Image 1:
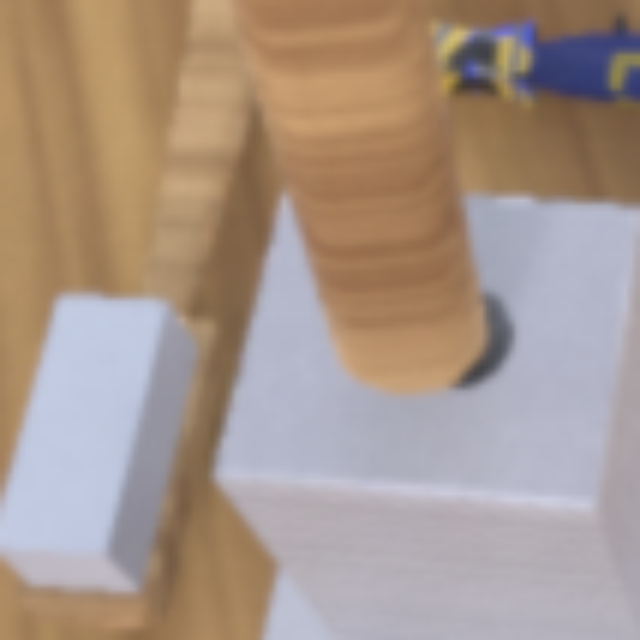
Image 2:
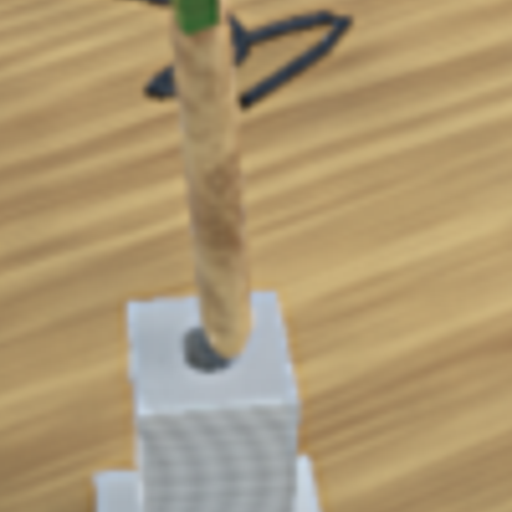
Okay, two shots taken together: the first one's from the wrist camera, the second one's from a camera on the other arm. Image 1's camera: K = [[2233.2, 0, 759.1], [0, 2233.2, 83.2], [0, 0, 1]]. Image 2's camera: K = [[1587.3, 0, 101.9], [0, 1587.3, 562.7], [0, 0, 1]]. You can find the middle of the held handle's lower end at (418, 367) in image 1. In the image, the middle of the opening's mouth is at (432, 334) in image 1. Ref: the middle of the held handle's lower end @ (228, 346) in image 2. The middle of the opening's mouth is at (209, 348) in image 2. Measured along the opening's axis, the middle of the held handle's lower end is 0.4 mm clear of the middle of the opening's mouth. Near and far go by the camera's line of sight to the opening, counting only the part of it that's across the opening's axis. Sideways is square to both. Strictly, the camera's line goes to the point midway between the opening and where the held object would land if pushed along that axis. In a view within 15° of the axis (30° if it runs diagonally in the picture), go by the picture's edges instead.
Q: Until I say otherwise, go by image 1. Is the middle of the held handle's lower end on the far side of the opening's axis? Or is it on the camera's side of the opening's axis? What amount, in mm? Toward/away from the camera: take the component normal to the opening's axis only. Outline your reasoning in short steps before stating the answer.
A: Image 1: leading end at (418, 367), opening at (432, 334)
Image 2: leading end at (228, 346), opening at (209, 348)
Let g be the gap along the axis, d the offset away from image 1's camera, and s the offset to the right in image 1
s ≈ -1.7 mm
In image 1 it looks -1.5 mm out along the axis: 0.46 g + 0.89 d + 0.01 s = -1.5
In image 2 it looks 0.2 mm out along the axis: 0.79 g - 0.38 d + 0.48 s = 0.2
Solving: g = 0.4 mm, d = -1.9 mm
Answer: 1.9 mm to the camera's side
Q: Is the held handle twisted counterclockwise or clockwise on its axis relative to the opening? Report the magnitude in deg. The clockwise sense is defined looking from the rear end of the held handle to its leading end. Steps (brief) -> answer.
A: Across its leading end, its midline runs from (373, 372) to (462, 362)
Matched to the opening, that would run from (374, 362) to (462, 372)
So it's rolled about 14° counterclockwise
Answer: 14° counterclockwise
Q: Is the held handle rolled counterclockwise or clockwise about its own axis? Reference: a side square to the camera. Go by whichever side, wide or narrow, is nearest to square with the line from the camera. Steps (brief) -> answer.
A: Across its leading end, its midline runs from (373, 372) to (462, 362)
Square to the camera, that would run from (374, 378) to (461, 356)
So it's rolled about 9° clockwise
Answer: clockwise
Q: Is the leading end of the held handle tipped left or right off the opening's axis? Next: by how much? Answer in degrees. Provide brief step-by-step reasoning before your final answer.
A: Leading end at (418, 367)
30 mm back along its center line: (355, 105)
If it were straight, that would be at (305, 131)
The difference has a component of 55.5 px right
At about 19.74 px/mm, that's 55.5 / 19.74 = 2.8 mm
Its rear end leans asin(2.8 / 30) = 5° that way, so its leading end points left
Answer: 5° left
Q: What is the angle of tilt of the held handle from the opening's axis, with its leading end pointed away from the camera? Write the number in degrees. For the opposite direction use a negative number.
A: -1
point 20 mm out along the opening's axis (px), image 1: (365, 185)
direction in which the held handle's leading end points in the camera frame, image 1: [-0.02, 0.56, 0.83]
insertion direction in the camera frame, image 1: [0.06, 0.51, 0.86]
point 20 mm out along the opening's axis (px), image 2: (207, 221)
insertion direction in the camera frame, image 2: [0.06, 0.70, 0.71]
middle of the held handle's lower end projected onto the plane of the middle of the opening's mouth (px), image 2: (228, 348)
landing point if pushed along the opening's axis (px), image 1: (419, 370)
